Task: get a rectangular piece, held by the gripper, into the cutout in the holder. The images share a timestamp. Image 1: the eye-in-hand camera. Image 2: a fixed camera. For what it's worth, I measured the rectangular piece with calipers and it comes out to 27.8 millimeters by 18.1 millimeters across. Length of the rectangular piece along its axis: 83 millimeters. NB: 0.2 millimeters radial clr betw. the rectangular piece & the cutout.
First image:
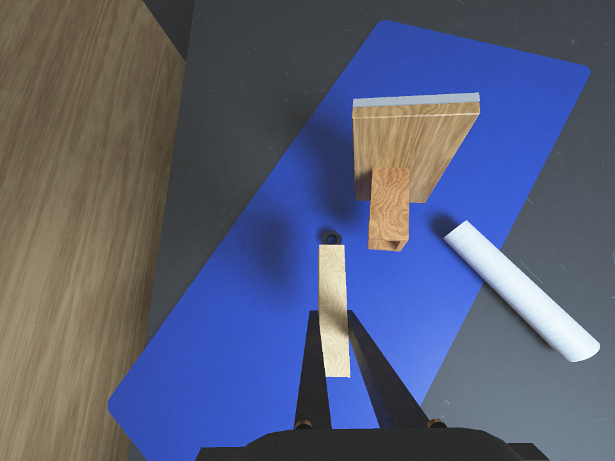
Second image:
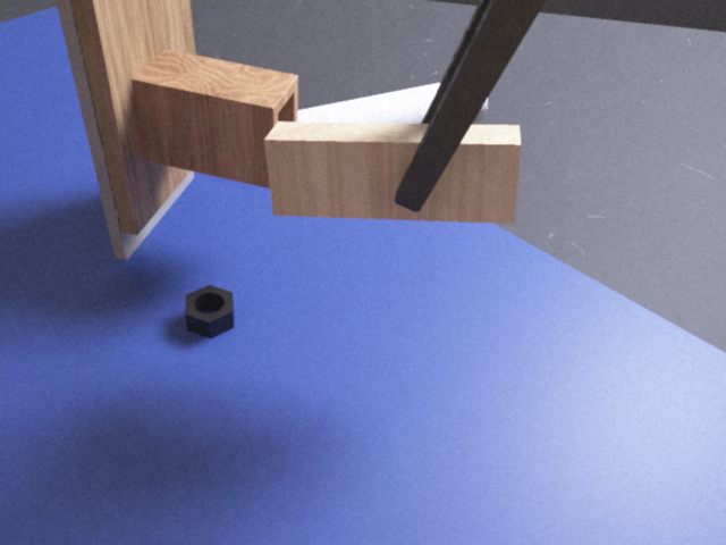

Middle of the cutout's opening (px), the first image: x=385, y=245
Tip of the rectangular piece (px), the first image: x=330, y=251
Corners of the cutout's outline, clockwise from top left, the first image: x=374, y=239, x=400, y=241, x=395, y=250, x=372, y=248
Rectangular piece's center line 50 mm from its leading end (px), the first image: x=331, y=319
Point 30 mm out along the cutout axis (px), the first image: x=384, y=283
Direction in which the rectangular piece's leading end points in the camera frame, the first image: [0.02, -0.91, 0.42]
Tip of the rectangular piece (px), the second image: x=275, y=168
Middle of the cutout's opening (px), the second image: x=286, y=133
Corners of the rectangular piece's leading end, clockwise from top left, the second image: x=278, y=121, x=285, y=194, x=272, y=215, x=264, y=139
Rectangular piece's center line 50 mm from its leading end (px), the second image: x=417, y=172
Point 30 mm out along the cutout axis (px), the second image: x=357, y=148
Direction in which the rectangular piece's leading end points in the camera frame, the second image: [-0.99, -0.05, 0.15]
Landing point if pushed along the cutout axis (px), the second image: x=244, y=161
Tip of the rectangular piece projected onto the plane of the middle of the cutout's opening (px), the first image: x=331, y=237
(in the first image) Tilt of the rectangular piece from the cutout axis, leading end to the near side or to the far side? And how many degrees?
Far side, 8 deg
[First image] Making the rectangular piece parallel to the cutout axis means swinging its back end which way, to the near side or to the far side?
Far side
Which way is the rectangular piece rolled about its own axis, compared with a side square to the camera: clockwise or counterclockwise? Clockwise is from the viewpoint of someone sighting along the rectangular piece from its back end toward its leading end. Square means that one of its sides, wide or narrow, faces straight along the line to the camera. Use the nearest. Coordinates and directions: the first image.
Clockwise
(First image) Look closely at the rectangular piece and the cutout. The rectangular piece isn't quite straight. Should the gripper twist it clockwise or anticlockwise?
anticlockwise
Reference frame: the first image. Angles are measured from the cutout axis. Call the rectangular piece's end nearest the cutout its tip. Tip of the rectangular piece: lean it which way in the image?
Right
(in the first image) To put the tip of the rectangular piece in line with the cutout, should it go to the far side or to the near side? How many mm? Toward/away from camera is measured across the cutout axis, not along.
Far side, 12 mm
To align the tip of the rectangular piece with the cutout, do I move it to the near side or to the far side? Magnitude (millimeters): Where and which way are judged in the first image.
Far side, 12 mm
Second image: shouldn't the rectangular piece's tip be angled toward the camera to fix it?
no
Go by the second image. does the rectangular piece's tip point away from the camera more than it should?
no
